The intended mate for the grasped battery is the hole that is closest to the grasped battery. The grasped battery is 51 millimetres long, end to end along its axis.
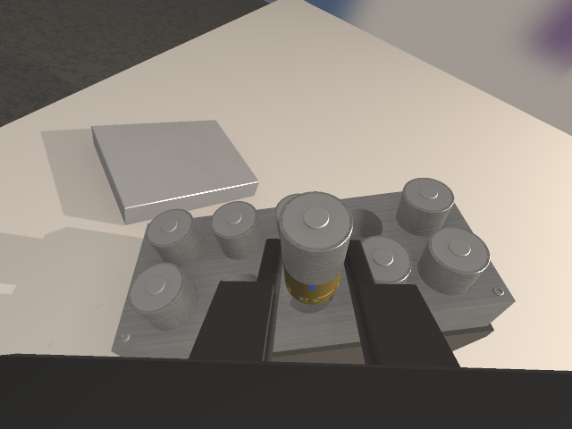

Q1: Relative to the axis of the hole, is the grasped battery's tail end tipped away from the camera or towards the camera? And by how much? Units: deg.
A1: towards, 4°
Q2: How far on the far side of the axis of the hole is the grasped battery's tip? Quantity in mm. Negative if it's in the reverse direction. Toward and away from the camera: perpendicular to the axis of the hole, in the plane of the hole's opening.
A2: -0.8
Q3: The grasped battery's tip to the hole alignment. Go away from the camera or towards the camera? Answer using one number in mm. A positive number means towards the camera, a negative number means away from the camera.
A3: -0.8
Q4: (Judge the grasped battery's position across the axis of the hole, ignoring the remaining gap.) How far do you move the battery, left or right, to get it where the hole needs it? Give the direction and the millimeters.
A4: 1.9 mm left
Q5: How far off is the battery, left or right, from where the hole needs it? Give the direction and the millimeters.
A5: 1.9 mm right
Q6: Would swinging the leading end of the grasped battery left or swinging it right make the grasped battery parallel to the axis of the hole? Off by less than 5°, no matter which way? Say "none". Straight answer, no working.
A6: none
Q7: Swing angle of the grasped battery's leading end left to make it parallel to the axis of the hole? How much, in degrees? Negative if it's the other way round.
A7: -3
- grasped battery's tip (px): (311, 278)
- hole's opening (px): (308, 287)
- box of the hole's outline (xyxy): [283, 265, 334, 313]
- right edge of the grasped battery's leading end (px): (338, 277)
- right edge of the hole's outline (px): (334, 286)
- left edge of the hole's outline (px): (283, 289)
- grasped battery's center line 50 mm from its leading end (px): (315, 218)
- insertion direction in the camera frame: [0.09, 0.65, 0.75]
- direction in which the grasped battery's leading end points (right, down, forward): [0.03, 0.61, 0.79]
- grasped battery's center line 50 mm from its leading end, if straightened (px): (307, 211)
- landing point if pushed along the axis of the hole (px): (312, 289)
